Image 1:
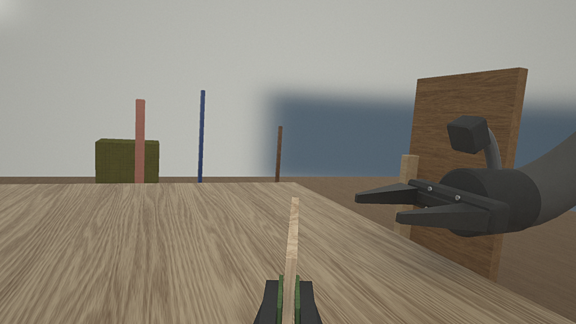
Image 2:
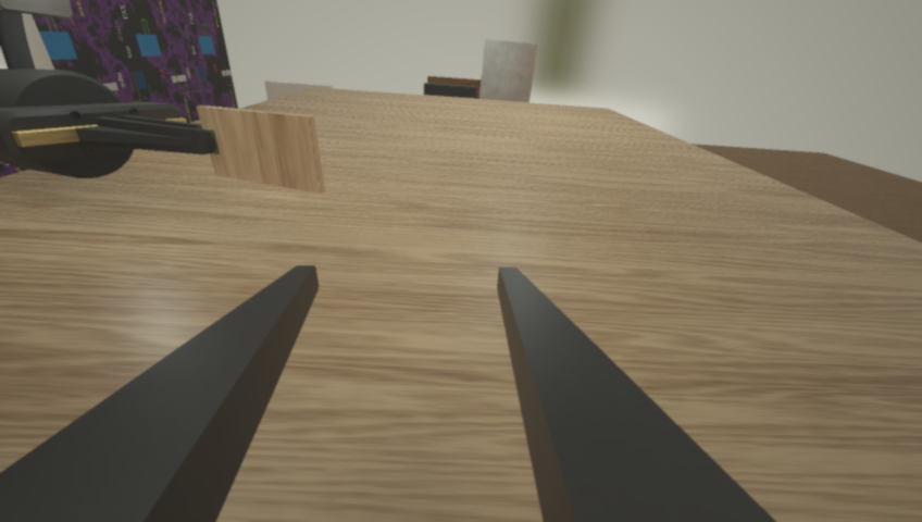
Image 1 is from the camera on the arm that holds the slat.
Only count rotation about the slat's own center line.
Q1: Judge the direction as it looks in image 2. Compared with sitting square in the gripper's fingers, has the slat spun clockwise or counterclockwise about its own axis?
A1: Counterclockwise
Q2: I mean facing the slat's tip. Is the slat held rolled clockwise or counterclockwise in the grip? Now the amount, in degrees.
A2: Counterclockwise, 3°
